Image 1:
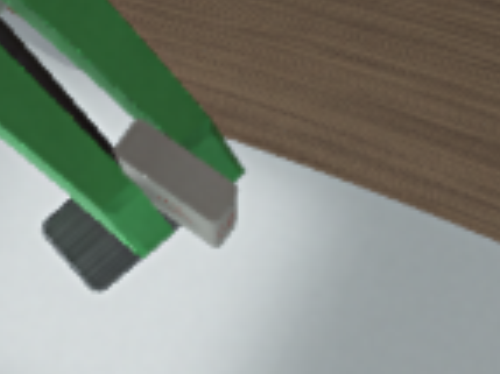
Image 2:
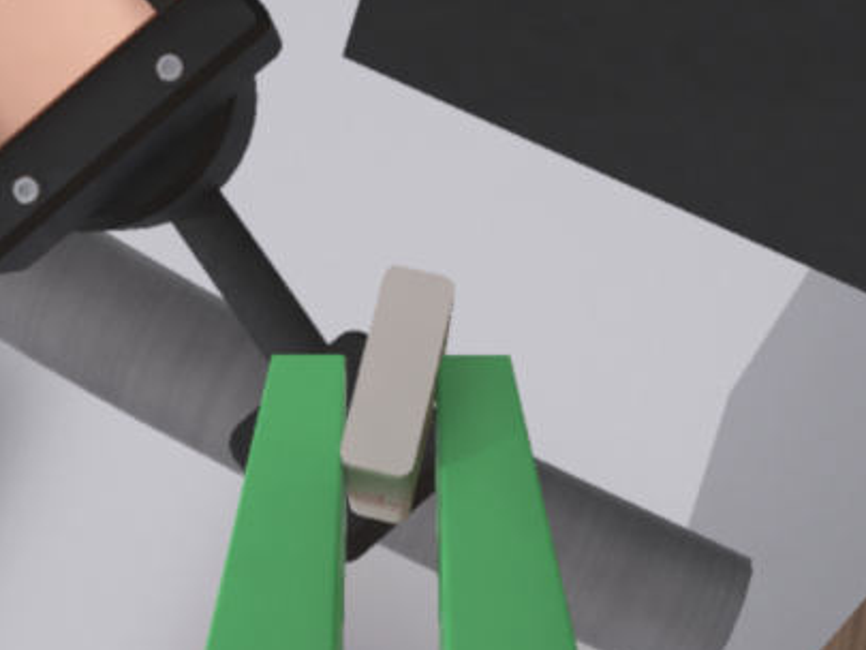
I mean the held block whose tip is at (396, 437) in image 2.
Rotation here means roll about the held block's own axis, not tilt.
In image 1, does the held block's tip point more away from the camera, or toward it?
toward

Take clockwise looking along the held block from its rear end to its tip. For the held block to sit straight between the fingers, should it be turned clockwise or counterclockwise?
counterclockwise

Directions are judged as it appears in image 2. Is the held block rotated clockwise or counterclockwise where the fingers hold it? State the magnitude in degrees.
clockwise, 13 deg
